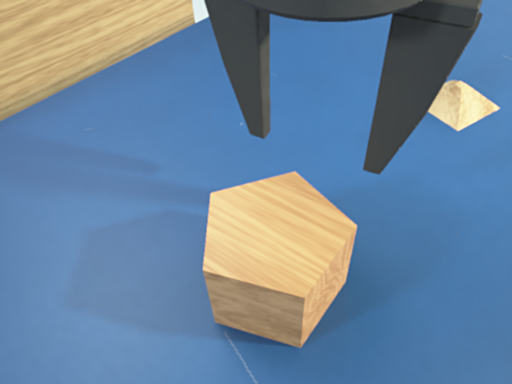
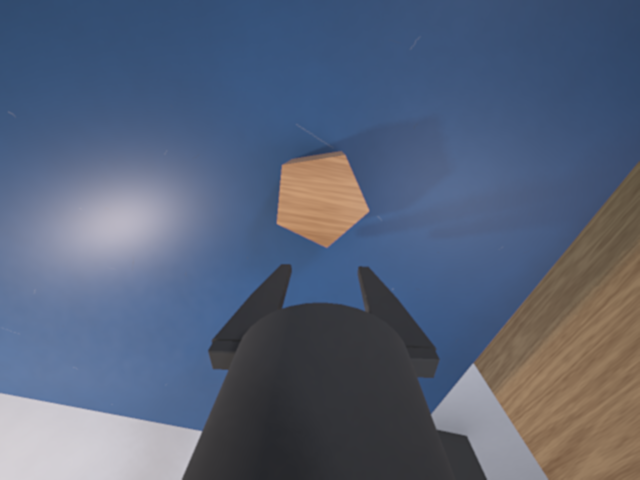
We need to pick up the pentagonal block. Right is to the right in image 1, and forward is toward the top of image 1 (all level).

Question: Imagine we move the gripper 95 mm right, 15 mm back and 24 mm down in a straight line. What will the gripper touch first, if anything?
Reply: Nothing
